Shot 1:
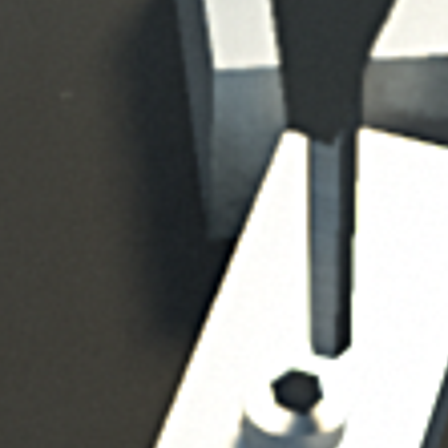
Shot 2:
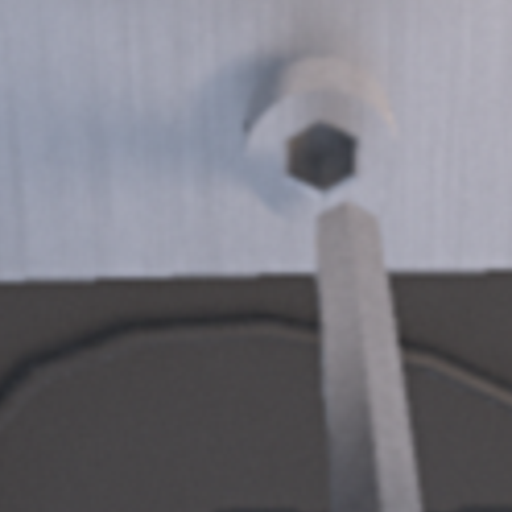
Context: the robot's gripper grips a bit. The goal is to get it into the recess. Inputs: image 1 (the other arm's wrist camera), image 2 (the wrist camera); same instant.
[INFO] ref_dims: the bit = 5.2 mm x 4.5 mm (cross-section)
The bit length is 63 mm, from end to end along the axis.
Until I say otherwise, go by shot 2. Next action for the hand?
Swing the bit's tail end 4 degrees away from the viewer, pivoting on its tip. Move the bit 1 mm to the left and 3 mm toward the viewer. Then push it straight in.
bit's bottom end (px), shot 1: [329, 345]
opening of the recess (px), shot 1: [297, 390]
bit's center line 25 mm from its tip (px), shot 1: [332, 177]
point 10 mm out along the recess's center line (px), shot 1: [303, 331]
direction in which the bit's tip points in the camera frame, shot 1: [0.07, 0.52, 0.85]
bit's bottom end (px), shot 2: [345, 231]
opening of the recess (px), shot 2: [322, 159]
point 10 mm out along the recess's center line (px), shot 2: [327, 220]
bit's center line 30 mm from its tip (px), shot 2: [368, 440]
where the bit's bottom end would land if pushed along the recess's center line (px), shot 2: [341, 189]
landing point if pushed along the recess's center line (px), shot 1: [324, 385]
